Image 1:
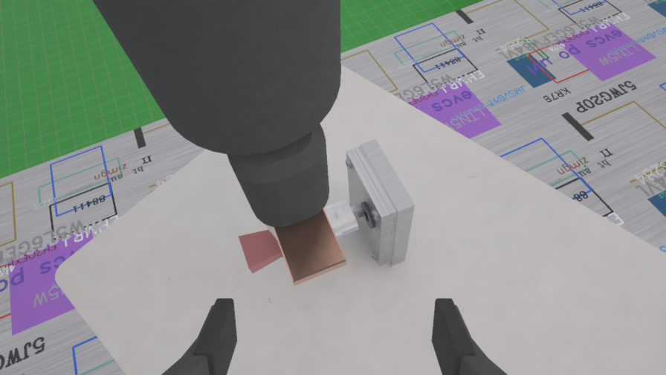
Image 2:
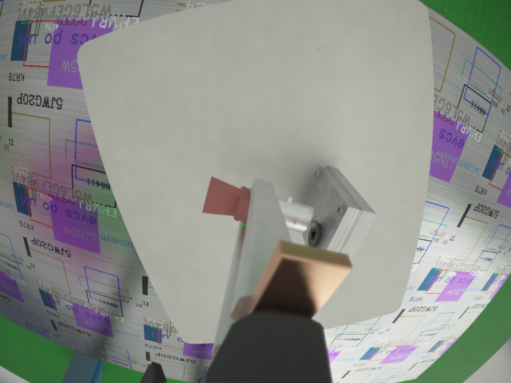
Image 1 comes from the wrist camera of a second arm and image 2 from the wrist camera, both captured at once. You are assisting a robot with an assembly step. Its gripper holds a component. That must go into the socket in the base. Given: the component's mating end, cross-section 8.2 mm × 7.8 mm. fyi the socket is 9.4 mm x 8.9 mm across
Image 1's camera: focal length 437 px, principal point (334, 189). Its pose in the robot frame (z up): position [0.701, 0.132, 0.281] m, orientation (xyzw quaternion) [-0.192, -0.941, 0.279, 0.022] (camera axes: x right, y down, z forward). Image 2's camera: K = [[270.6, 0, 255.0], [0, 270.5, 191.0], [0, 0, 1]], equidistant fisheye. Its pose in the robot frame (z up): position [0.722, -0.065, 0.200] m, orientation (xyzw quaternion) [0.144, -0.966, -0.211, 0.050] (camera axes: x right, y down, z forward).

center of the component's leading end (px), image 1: (361, 209)
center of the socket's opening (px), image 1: (366, 215)
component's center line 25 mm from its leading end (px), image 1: (323, 224)
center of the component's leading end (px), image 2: (315, 222)
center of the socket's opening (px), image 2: (313, 234)
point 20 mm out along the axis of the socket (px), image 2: (285, 228)
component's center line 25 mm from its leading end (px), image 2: (280, 213)
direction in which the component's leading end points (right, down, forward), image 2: [0.95, 0.26, 0.16]
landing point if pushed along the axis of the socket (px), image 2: (316, 222)
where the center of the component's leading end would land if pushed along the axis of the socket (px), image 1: (361, 209)
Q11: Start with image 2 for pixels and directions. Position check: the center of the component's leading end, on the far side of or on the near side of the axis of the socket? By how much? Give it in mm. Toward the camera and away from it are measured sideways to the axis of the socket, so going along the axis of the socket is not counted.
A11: 0.4 mm to the far side
